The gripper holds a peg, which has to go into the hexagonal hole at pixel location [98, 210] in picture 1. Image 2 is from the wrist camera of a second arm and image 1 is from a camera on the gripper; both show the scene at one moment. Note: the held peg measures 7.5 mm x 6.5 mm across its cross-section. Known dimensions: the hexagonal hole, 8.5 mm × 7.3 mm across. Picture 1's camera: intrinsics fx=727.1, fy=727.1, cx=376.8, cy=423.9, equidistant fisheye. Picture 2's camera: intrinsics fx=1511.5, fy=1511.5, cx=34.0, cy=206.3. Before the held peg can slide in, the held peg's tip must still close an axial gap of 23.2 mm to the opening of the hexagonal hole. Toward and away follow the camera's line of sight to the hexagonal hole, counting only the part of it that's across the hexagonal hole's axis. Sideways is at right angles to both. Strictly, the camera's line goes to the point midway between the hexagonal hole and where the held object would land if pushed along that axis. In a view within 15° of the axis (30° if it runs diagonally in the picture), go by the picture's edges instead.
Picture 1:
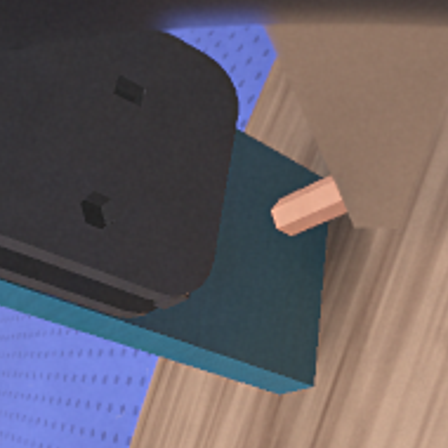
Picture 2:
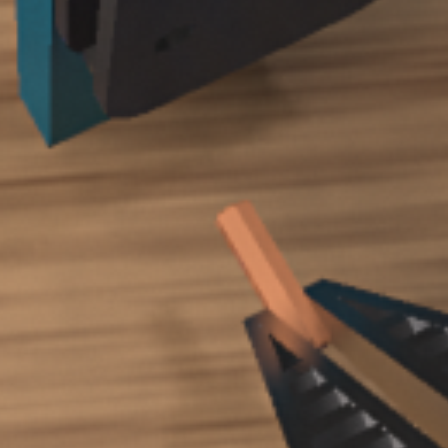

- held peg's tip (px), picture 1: [283, 218]
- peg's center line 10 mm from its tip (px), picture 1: [320, 201]
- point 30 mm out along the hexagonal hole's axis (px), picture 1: [183, 148]
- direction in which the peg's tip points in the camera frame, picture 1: [-0.76, 0.12, 0.64]
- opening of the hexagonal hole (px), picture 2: [174, 38]
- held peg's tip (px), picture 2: [230, 209]
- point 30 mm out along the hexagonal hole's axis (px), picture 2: [265, 190]
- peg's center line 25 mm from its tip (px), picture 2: [302, 330]
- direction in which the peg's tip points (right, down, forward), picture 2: [-0.46, -0.84, 0.27]
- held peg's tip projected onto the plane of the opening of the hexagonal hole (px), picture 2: [167, 102]
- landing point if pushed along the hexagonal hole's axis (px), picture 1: [213, 252]
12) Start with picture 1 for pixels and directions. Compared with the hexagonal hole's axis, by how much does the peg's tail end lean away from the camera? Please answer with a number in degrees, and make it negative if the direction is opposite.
1
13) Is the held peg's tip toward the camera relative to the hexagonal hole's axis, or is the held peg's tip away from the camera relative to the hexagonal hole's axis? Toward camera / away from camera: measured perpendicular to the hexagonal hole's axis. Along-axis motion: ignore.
away
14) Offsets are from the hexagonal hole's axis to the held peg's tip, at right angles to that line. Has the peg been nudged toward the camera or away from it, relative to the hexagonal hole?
Away from it
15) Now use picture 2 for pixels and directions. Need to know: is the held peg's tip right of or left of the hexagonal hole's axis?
left
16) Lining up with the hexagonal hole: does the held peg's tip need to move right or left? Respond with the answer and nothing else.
right
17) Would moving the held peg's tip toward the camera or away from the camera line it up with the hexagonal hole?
toward
